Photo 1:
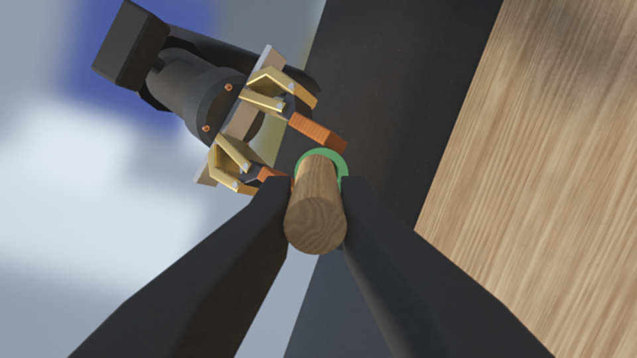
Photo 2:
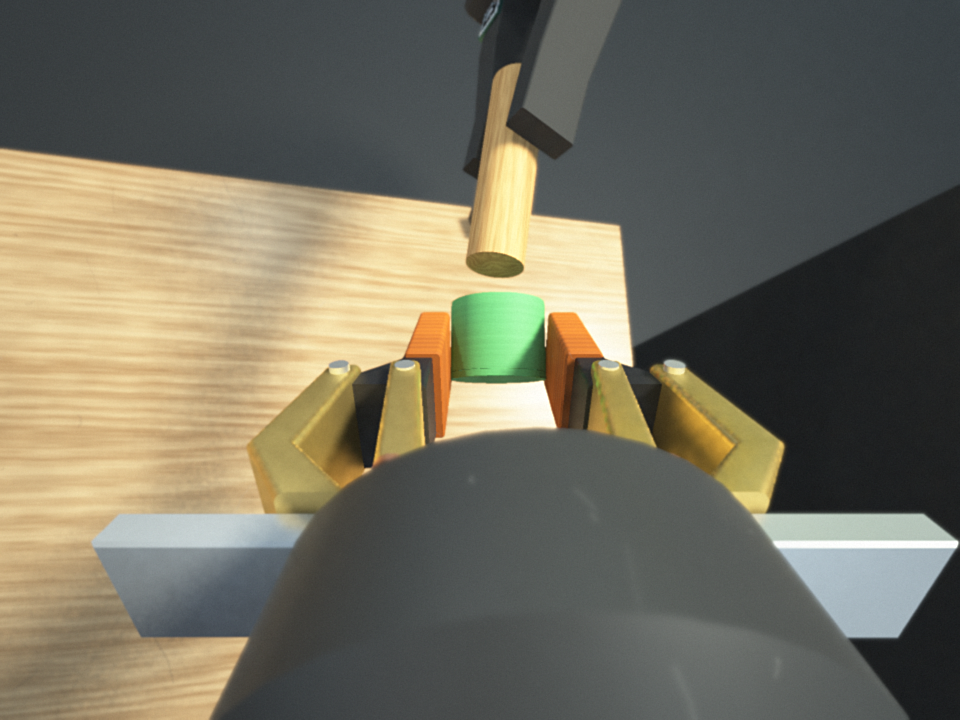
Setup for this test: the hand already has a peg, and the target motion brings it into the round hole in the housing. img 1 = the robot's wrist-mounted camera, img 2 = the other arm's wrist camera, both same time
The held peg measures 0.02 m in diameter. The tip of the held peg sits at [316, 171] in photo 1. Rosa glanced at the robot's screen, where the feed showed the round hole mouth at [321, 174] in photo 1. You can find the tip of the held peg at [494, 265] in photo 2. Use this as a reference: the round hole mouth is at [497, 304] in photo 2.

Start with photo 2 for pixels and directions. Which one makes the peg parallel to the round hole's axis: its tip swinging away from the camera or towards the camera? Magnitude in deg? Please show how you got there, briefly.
Tip at [494, 265]
50 mm back along its center line: [512, 139]
If it were straight, that would be at [494, 129]
The difference has a component of 8.3 px away from the camera
At about 1.84 px/mm, that's 8.3 / 1.84 = 4.5 mm
Its back end leans asin(4.5 / 50) = 5° that way, so its tip points towards the camera
So: Away, 5 degrees

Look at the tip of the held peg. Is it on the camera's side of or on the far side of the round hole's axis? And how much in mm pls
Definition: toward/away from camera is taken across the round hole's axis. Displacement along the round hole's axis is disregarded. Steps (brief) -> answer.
Tip at [494, 265], round hole at [497, 304]
Gap along the axis ≈ 12.6 mm
Pushed straight in, it lands at [494, 301]
Its miss has a component of 3.0 px towards the camera
Scale that way ≈ 0.78 px/mm
Offset = 3.0 / 0.78 = 3.8 mm
So: Camera's side, 3.8 mm

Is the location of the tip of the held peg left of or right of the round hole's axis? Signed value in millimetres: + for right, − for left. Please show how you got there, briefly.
Tip at [494, 265], round hole at [497, 304]
Gap along the axis ≈ 12.6 mm
Pushed straight in, it lands at [494, 301]
Its miss has a component of 2.9 px left
Scale that way ≈ 2.96 px/mm
Offset = 2.9 / 2.96 = 1.0 mm
So: -1.0

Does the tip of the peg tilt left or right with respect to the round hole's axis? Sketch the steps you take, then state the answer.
Tip at [494, 265]
50 mm back along its center line: [512, 139]
If it were straight, that would be at [494, 129]
The difference has a component of 18.2 px right
At about 2.8 px/mm, that's 18.2 / 2.8 = 6.5 mm
Its back end leans asin(6.5 / 50) = 7° that way, so its tip points left
So: Left
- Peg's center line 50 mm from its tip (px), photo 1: [315, 202]
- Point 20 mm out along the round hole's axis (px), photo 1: [321, 178]
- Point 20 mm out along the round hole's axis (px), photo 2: [497, 249]
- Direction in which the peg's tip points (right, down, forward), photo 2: [-0.13, 0.97, -0.21]
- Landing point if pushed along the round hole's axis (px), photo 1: [316, 170]

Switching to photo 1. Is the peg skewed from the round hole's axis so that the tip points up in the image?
Yes

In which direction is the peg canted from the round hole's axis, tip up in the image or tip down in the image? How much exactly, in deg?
Up, 9 degrees

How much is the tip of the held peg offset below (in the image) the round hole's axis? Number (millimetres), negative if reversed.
-2.9

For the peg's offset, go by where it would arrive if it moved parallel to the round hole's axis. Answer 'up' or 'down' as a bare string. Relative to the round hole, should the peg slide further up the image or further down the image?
down
